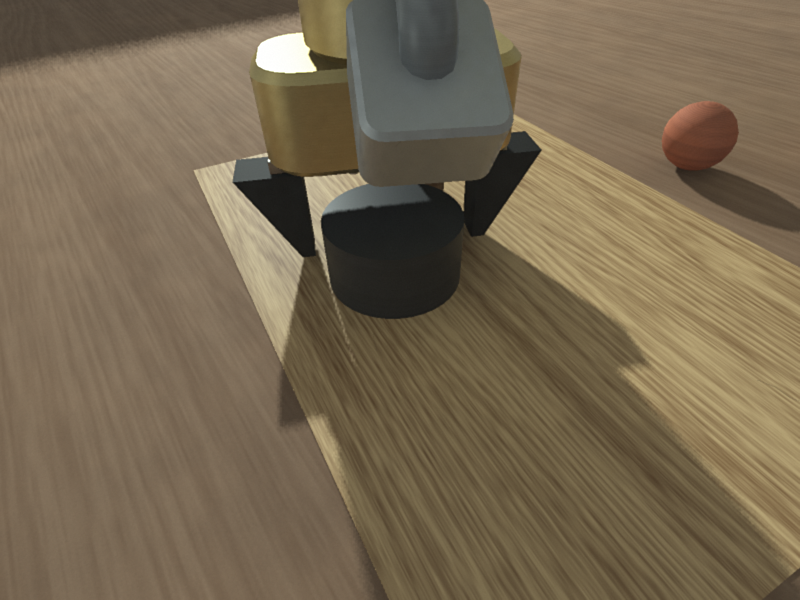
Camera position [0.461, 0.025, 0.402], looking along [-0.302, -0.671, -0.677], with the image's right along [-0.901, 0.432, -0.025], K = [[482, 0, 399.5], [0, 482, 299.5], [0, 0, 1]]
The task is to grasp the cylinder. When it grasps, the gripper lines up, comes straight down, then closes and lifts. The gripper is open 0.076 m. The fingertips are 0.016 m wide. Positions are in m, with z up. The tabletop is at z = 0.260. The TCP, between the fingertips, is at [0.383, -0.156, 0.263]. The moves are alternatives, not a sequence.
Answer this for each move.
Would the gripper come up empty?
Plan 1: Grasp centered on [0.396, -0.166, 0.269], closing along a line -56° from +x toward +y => Yes.
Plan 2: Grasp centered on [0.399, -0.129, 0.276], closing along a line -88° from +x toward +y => No.
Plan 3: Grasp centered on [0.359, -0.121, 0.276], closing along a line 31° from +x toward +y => Yes.
